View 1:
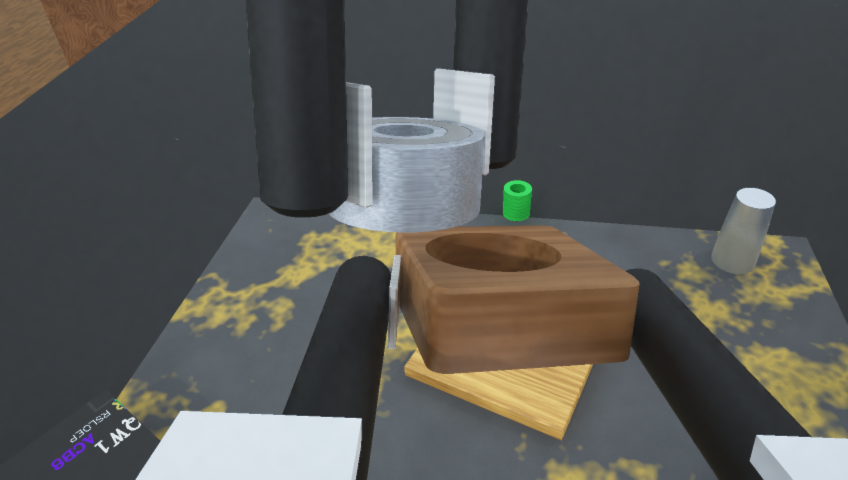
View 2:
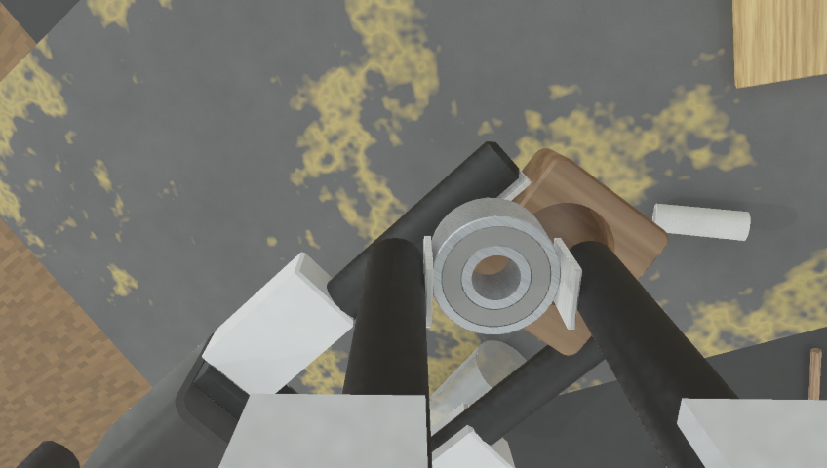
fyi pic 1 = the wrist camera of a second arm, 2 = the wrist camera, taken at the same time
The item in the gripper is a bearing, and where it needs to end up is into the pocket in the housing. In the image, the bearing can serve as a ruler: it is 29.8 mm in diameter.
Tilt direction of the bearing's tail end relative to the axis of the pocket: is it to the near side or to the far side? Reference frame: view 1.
near side
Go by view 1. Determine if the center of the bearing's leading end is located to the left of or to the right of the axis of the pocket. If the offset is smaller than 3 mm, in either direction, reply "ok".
left
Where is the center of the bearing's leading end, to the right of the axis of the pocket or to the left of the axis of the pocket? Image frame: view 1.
left
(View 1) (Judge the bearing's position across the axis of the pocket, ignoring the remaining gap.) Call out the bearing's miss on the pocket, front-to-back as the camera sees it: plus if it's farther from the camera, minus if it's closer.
-14.9 mm
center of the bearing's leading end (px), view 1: [403, 206]
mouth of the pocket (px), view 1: [492, 250]
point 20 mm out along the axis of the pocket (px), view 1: [498, 160]
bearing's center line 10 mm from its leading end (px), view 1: [403, 155]
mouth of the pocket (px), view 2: [562, 255]
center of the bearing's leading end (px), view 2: [488, 254]
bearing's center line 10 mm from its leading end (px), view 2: [493, 269]
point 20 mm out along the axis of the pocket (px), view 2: [588, 281]
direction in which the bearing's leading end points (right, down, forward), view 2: [-0.01, -0.34, 0.94]
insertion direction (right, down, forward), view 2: [-0.08, -0.28, 0.96]
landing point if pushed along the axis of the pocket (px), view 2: [479, 239]
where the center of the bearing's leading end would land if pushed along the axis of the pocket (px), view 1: [401, 266]
